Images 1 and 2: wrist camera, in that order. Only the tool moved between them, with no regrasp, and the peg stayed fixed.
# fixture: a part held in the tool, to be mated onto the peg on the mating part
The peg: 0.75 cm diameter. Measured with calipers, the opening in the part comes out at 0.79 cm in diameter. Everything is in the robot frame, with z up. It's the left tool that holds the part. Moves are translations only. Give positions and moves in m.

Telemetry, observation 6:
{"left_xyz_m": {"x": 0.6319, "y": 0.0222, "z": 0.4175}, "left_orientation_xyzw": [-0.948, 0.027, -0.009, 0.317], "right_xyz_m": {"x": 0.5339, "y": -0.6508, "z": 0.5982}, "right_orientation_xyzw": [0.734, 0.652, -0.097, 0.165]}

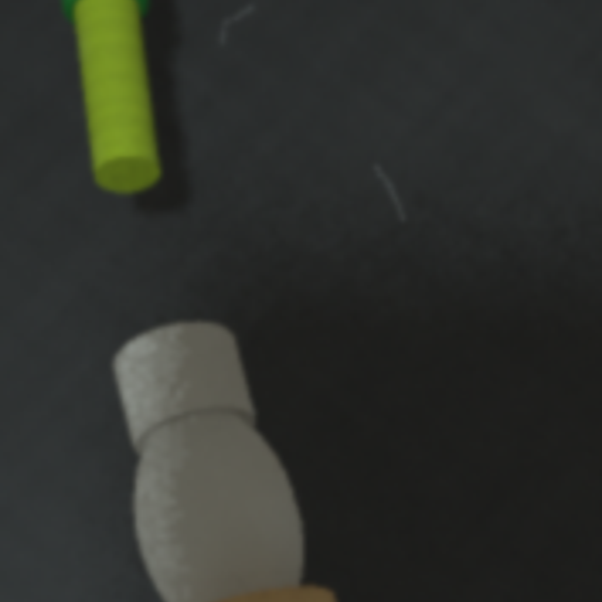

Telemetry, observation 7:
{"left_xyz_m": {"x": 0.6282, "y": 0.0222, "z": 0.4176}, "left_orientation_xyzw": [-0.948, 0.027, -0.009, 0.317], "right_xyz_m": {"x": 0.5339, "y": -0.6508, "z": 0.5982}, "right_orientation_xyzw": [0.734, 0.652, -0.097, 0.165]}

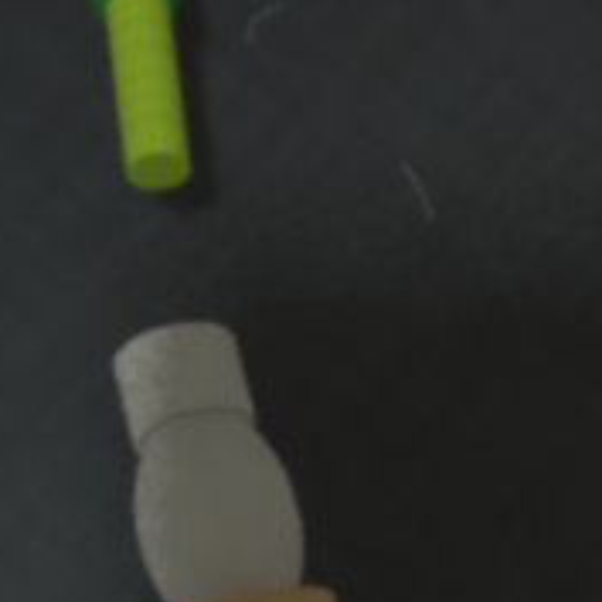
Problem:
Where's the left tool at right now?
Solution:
{"x": 0.6282, "y": 0.0222, "z": 0.4176}
